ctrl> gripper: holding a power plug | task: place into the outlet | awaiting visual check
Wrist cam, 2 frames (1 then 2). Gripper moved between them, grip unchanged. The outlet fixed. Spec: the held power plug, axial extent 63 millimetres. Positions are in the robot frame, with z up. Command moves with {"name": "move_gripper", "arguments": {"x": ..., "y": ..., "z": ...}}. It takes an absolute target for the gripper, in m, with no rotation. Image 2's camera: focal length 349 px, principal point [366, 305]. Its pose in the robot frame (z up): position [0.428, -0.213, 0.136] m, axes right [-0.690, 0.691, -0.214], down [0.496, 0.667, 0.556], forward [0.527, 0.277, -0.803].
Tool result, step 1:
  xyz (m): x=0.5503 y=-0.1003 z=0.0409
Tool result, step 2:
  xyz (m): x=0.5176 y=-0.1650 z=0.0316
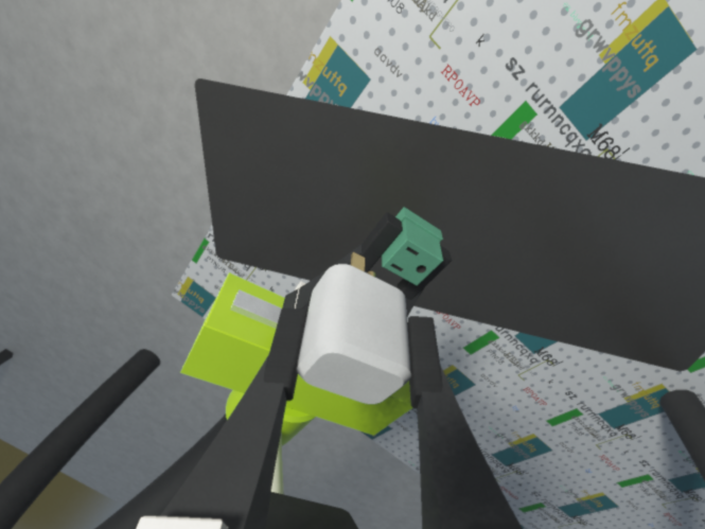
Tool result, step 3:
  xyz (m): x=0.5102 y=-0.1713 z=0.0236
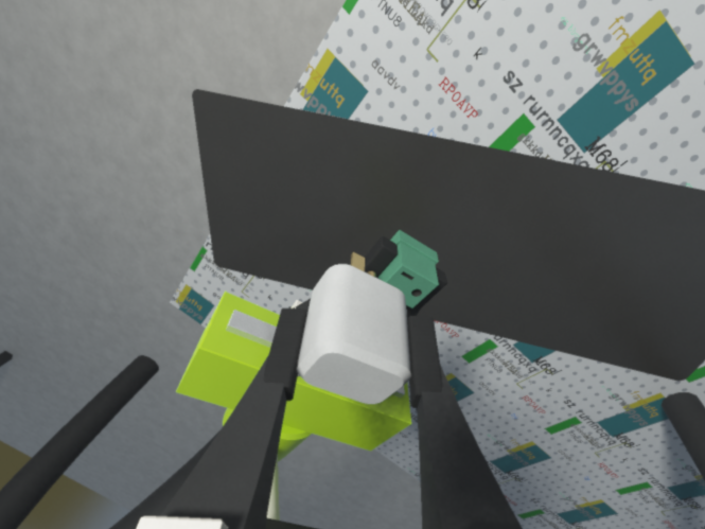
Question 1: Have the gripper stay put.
{"name": "move_gripper", "arguments": {"x": 0.5102, "y": -0.1713, "z": 0.0236}}
